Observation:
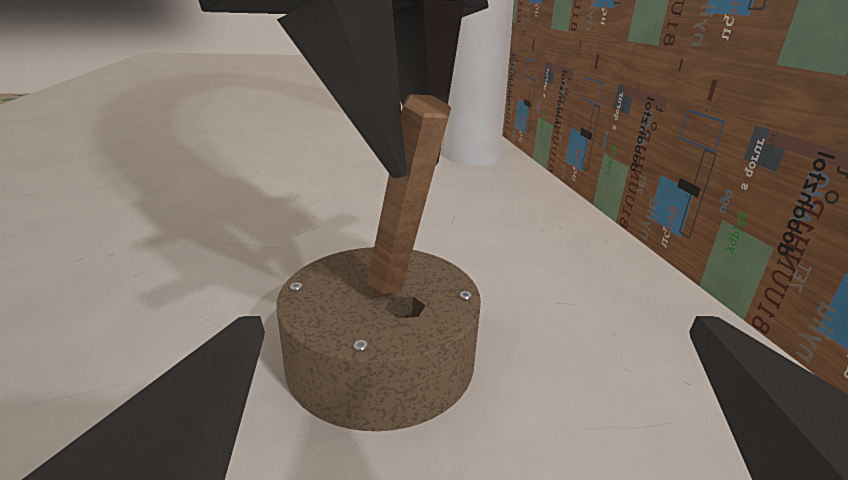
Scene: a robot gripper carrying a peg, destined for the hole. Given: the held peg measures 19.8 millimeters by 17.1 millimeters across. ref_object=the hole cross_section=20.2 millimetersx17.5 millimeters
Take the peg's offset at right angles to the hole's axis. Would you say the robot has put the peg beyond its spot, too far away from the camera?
Yes
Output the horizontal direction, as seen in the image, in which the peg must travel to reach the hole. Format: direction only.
right
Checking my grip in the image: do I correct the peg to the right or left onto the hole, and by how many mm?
Right, 9.6 mm
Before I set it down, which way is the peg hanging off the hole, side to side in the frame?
Left
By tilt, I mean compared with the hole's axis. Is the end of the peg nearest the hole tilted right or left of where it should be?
left
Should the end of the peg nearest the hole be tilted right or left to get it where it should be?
right
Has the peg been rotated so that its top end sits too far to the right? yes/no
yes
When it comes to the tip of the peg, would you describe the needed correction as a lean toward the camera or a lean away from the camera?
Toward
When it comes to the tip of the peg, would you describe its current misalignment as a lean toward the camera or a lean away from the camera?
Away
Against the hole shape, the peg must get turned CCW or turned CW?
CW
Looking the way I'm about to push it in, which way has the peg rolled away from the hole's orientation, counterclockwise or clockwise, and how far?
Counterclockwise, 12.0°.
